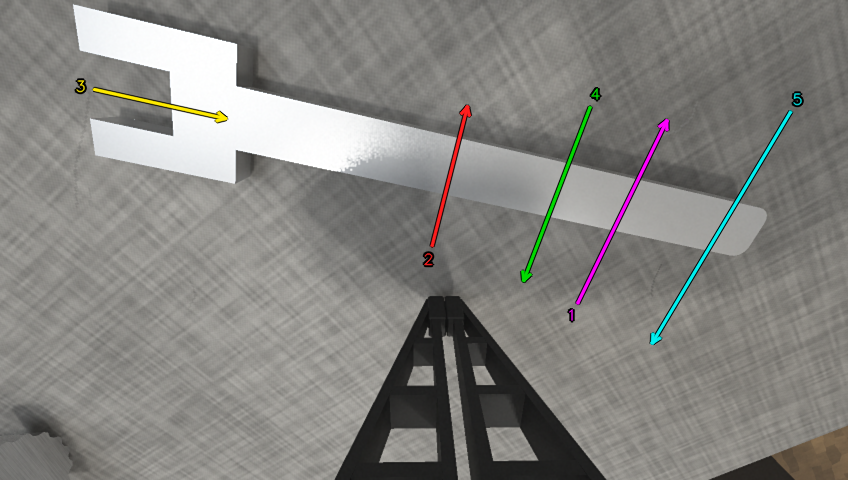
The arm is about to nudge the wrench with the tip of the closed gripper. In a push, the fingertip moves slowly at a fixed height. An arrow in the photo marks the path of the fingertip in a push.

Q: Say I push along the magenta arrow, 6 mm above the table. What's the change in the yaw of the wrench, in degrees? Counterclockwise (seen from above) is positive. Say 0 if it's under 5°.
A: 18
